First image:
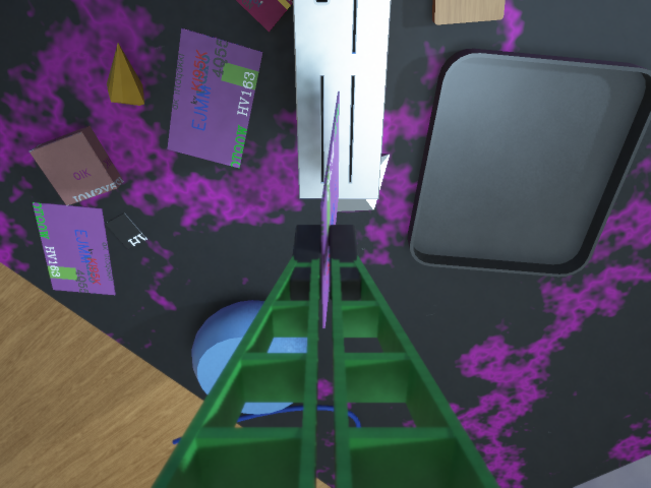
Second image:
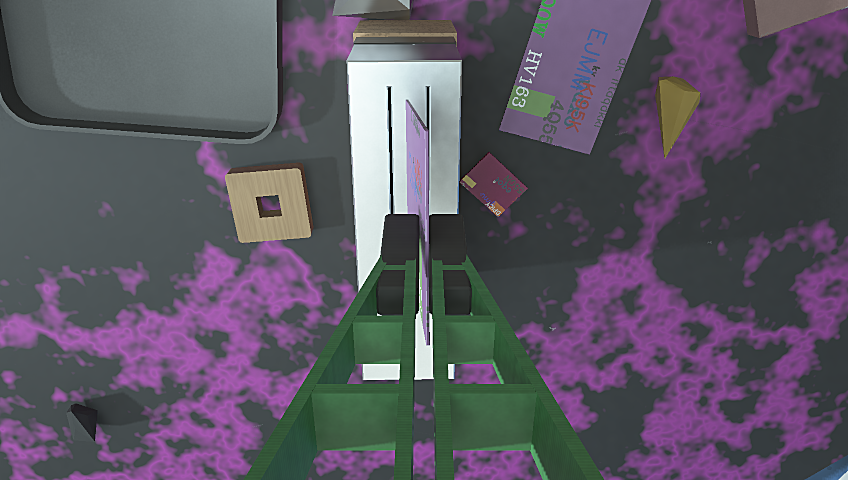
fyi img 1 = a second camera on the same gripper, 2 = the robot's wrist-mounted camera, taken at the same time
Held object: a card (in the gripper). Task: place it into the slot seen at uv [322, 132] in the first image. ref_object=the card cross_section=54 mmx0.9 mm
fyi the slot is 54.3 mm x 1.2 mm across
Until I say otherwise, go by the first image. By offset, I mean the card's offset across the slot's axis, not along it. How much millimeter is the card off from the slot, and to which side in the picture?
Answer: 7.8 mm to the right
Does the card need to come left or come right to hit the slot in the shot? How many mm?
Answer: Left, 7.8 mm
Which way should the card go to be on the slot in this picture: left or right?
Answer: left
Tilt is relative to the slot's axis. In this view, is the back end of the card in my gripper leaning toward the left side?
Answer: Yes
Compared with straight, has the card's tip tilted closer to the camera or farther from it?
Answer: Closer to the camera.
